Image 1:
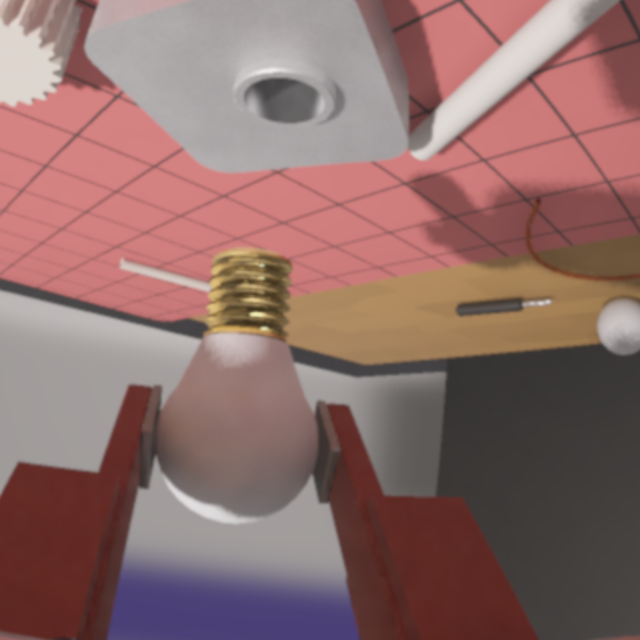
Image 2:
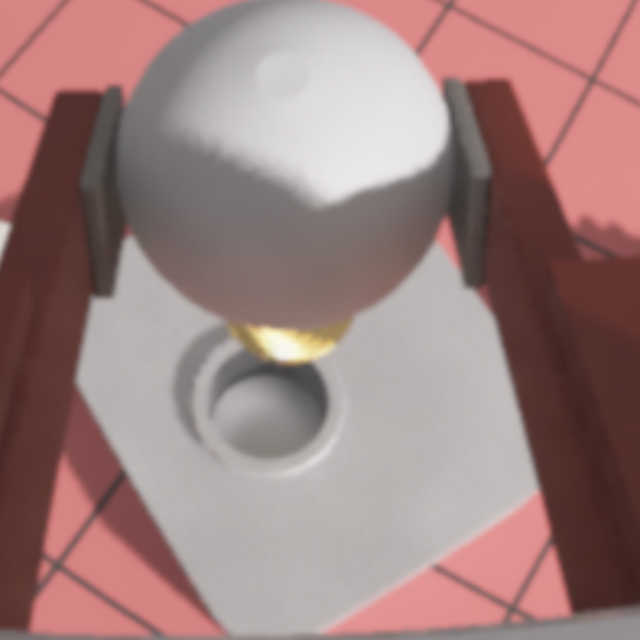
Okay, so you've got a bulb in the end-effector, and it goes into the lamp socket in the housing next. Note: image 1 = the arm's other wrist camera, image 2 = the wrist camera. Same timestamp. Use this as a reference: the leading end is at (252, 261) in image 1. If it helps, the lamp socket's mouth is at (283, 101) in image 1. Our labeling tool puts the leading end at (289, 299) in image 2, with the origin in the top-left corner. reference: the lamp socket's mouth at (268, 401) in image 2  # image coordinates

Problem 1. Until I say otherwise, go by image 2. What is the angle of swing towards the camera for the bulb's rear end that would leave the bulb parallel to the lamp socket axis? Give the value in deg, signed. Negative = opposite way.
0.0
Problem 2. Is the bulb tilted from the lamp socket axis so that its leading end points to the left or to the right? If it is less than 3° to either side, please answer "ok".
ok
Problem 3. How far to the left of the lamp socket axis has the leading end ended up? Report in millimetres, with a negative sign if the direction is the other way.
-2
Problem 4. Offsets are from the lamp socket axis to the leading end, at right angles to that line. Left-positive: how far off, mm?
-2 mm
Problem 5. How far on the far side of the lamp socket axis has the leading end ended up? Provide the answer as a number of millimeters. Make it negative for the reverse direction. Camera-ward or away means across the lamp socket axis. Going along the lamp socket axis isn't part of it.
+2
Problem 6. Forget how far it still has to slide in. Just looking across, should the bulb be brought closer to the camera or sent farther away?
closer
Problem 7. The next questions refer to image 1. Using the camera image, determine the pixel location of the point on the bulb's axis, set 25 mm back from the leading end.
(241, 383)
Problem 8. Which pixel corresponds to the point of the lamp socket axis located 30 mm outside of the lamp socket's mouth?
(269, 220)
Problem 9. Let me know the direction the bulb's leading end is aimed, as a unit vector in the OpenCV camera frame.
[0.09, -0.98, 0.19]
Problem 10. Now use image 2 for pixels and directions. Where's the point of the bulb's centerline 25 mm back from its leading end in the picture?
(286, 213)
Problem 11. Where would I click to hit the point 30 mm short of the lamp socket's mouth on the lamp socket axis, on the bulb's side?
(270, 338)
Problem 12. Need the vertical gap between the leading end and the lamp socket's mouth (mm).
39
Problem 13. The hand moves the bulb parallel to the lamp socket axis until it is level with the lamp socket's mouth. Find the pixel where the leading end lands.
(282, 388)
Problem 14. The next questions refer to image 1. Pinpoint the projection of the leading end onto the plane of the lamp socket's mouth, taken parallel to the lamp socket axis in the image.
(272, 104)
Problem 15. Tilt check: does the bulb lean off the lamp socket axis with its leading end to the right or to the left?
Left
